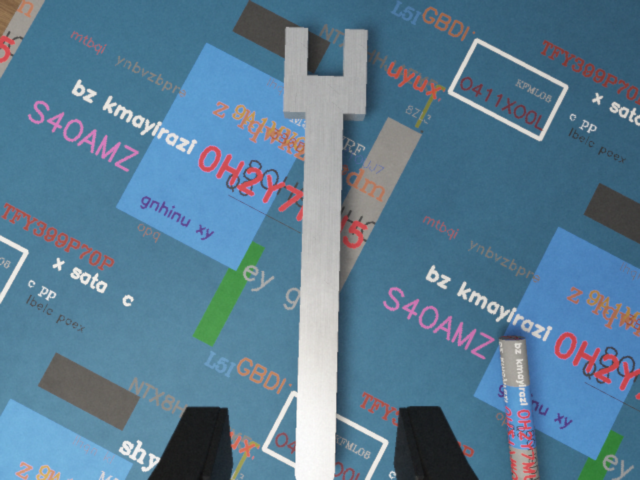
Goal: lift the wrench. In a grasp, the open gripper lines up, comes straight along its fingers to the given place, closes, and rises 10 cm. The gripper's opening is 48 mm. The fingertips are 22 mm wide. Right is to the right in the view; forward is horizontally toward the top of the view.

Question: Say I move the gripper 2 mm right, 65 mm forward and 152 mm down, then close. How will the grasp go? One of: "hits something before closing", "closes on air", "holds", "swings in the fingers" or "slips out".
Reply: holds
